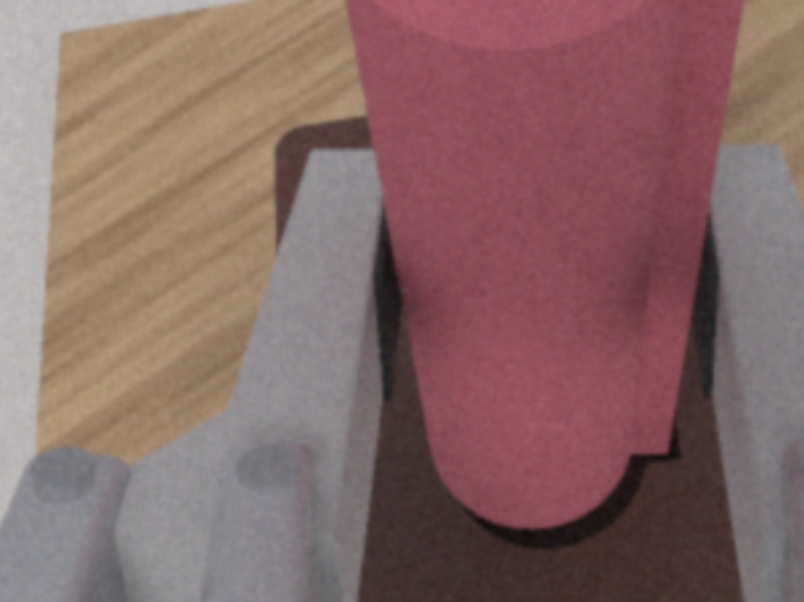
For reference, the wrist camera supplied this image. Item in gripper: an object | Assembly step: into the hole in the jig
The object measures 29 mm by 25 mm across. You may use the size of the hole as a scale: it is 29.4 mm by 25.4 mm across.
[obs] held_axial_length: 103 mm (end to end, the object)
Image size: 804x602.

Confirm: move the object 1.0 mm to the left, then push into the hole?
Not yet. That move goes the wrong way. Swing the object's top 7.0 deg to the left and 2.8 deg further from the camera, pivoting on its leading end. Turn it 5.2 deg anticlockwise, as seen from its top. Move the object 1.0 mm to the right. Then slide it straight in.
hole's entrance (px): (546, 451)
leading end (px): (530, 432)
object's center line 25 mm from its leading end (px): (527, 350)
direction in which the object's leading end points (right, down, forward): [0.04, 0.49, 0.87]
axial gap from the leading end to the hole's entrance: 7.0 mm
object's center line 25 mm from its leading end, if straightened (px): (498, 350)
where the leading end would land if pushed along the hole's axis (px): (538, 452)
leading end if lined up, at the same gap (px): (539, 431)
